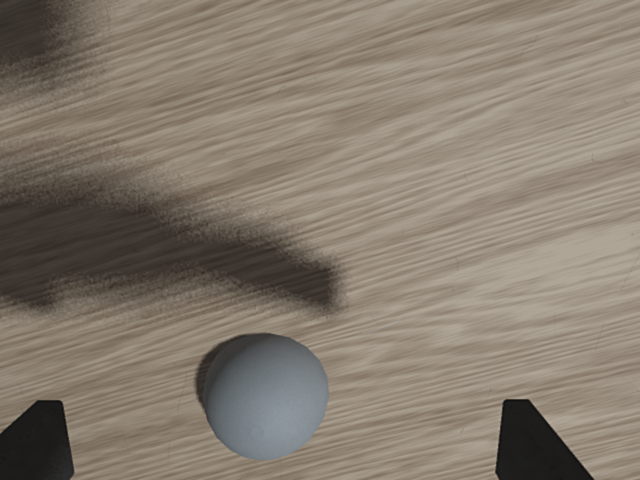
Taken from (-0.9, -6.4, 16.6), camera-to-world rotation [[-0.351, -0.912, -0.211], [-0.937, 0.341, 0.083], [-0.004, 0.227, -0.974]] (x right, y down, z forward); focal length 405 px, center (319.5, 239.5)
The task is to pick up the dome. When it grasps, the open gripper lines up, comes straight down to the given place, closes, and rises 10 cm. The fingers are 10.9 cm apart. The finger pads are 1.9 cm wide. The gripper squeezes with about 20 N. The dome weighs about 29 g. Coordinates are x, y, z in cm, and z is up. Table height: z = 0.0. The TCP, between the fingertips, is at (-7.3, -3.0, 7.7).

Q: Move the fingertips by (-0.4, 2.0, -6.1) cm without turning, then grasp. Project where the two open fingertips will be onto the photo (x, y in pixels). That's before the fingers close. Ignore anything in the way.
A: (121, 355) and (389, 354)

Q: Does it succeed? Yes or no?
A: No

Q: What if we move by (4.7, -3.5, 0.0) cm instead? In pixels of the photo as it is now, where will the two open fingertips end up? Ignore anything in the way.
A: (108, 221) and (597, 219)

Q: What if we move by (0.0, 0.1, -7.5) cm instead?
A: (171, 317) and (421, 316)
